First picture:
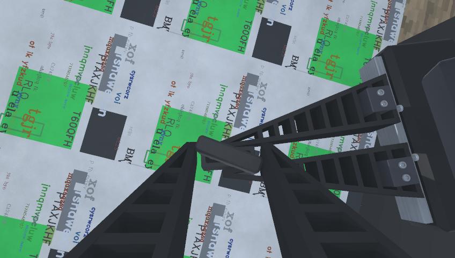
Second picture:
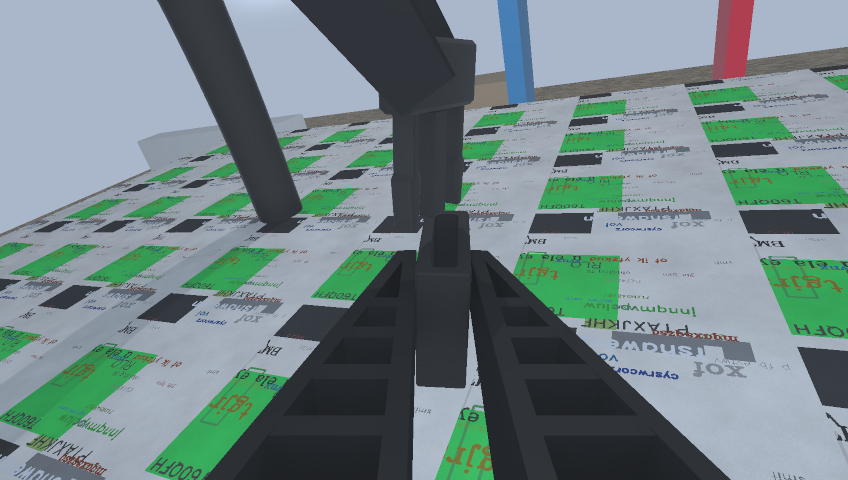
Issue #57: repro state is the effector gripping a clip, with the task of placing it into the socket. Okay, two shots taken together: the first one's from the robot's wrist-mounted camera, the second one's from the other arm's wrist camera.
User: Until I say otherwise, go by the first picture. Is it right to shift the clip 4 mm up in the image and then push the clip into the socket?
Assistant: No. Tilt the clip's rear end 5° right, pivoting on its leading end. Turn it 25° counterclockwise, as seen from its rear end. Then make that move, and guide it straight in.
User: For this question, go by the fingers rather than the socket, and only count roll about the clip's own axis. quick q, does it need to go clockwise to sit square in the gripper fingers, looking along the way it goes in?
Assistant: no
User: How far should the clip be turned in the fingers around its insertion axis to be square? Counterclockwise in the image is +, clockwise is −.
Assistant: 21°
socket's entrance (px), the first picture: x=228, y=156
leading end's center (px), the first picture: x=229, y=161
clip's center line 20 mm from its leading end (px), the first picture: x=229, y=158
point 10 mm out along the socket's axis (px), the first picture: x=229, y=154
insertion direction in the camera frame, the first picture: [-0.06, 0.23, 0.97]
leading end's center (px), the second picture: x=430, y=213
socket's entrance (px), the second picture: x=445, y=237
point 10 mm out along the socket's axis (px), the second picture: x=446, y=199
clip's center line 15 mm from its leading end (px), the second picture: x=431, y=151
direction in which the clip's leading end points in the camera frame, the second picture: [-0.01, 0.93, 0.37]
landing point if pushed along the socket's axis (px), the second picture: x=430, y=237
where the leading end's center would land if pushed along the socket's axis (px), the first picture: x=228, y=162
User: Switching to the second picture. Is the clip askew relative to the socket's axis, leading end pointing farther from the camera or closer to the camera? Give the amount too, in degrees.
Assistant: 5° closer
